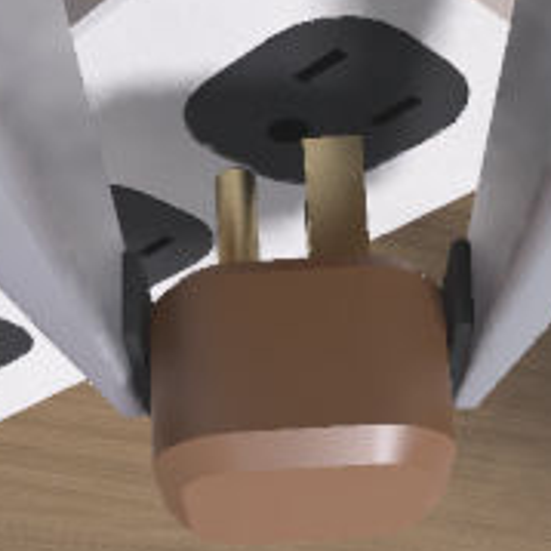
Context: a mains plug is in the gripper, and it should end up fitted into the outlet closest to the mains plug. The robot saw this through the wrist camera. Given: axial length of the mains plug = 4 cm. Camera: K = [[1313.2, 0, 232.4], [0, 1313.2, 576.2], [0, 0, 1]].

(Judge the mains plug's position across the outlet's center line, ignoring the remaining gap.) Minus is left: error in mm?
-4.7 mm

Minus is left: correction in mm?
4.7 mm

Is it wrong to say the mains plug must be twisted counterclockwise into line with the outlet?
No

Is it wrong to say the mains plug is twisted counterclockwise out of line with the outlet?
Yes

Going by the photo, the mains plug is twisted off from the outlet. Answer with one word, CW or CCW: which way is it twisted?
CW
